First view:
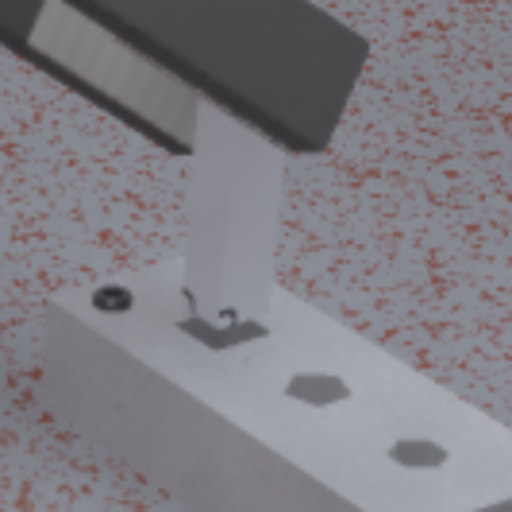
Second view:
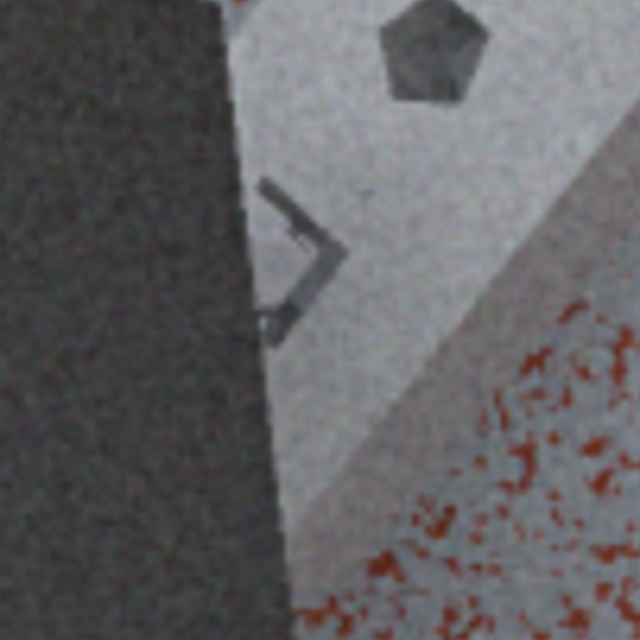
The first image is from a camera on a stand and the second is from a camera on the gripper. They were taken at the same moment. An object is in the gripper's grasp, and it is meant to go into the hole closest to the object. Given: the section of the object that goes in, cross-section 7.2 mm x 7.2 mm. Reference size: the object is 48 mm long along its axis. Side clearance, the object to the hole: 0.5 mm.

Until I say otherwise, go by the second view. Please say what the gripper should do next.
It's lined up and straight, so slide it straight in.
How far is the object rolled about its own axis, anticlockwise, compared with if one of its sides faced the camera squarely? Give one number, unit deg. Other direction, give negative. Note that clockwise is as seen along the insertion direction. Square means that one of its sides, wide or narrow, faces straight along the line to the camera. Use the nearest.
-31.6
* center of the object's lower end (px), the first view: (224, 309)
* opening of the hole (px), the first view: (222, 327)
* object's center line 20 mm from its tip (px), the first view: (239, 148)
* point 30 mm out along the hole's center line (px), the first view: (244, 85)
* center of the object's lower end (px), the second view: (250, 259)
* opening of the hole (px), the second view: (268, 262)
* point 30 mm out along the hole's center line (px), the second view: (11, 220)
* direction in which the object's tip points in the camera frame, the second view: [0.56, 0.12, 0.82]
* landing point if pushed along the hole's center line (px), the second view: (267, 262)
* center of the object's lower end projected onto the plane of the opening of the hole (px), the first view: (222, 327)
